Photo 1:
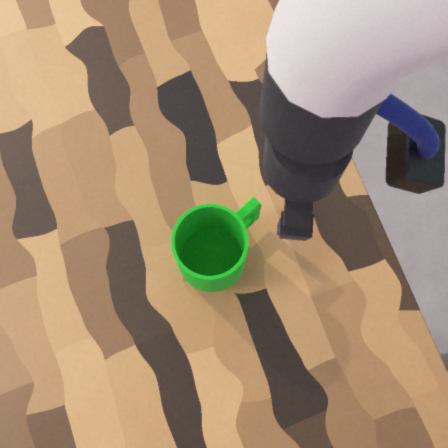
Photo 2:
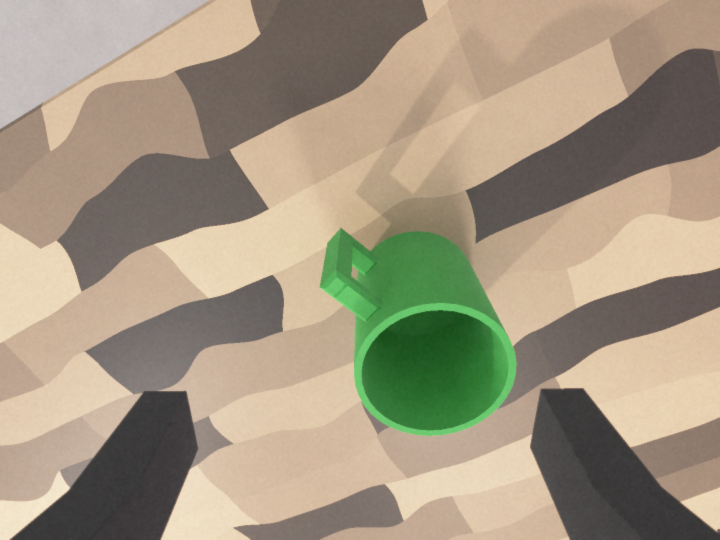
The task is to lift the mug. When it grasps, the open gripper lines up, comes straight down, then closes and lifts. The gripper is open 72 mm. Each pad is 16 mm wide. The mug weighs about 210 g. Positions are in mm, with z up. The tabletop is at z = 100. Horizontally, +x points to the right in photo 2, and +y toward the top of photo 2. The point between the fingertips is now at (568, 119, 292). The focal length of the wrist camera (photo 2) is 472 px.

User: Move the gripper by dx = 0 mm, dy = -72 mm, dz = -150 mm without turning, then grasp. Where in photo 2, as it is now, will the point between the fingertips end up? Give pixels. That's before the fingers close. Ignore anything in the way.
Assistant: (360, 331)

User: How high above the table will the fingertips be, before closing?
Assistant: 42 mm

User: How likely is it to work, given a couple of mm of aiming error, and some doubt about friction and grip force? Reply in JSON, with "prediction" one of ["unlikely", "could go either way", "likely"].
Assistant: {"prediction": "likely"}
